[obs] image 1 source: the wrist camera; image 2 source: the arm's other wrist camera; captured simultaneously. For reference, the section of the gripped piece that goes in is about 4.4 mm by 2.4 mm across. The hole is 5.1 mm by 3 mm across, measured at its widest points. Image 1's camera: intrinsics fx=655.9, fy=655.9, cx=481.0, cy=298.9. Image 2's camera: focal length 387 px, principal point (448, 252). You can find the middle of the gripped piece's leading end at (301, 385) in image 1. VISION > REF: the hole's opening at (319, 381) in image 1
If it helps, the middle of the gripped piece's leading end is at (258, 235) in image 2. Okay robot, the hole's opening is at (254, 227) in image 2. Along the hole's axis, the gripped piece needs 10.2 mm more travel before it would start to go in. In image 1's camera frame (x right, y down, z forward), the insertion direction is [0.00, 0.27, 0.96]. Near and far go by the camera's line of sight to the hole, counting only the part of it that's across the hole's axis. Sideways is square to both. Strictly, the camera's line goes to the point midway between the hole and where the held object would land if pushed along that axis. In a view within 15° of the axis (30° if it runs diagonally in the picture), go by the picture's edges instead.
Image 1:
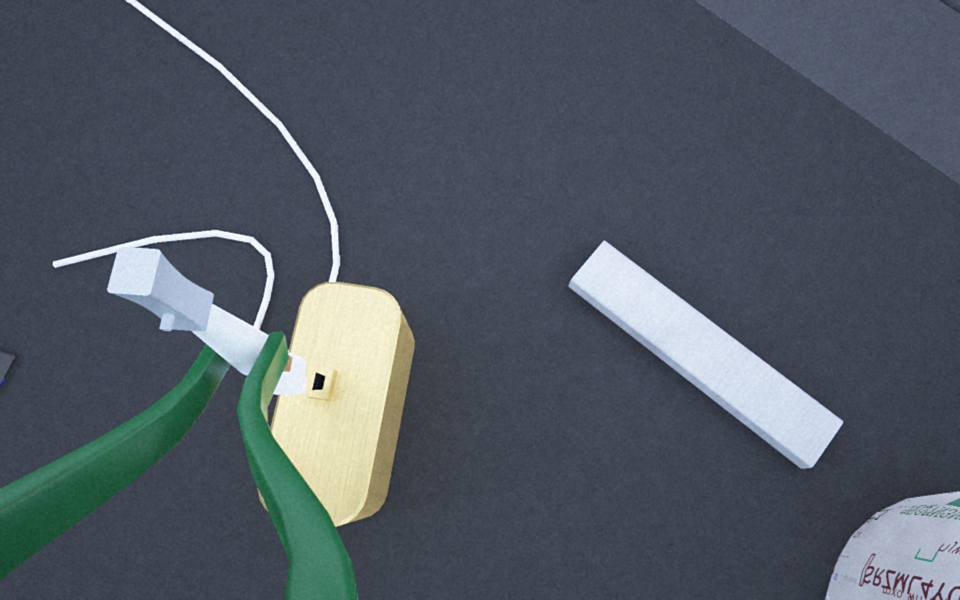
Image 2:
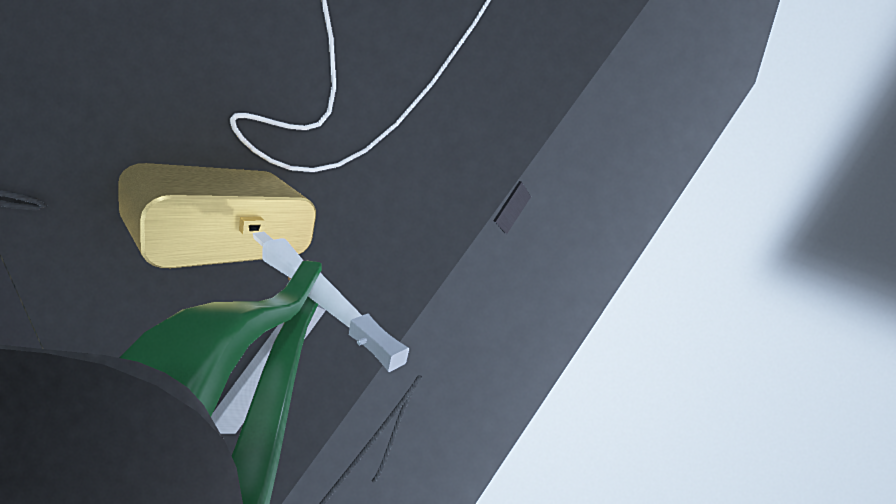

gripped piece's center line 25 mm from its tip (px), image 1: (271, 365)
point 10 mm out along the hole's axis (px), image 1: (309, 376)
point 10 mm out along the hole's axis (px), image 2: (264, 237)
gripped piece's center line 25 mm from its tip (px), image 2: (289, 263)
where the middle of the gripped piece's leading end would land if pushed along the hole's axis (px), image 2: (247, 224)
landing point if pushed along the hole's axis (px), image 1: (311, 391)
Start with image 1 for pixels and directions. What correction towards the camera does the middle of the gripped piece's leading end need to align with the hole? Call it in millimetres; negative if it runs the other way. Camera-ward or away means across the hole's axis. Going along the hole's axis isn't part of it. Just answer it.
0
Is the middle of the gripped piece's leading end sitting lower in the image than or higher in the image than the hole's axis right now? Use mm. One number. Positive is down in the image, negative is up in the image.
+3
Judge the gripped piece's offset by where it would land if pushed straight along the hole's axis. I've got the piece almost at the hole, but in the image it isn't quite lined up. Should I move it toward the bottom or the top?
top
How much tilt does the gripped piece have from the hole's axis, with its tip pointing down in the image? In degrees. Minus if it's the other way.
+2
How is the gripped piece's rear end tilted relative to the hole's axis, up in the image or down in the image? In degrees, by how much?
2° up
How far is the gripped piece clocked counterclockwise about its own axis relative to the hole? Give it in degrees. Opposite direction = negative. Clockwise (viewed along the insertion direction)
+4
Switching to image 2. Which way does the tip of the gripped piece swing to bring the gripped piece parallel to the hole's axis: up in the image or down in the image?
up
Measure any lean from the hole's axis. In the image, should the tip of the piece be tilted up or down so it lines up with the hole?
up
